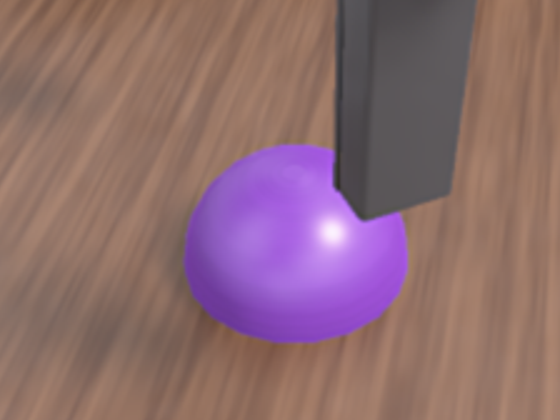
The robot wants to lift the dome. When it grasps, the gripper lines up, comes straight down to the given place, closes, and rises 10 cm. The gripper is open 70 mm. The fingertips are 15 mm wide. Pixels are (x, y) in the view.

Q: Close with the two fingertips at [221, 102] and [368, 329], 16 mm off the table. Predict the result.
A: It slips out of the fingers as they lift.
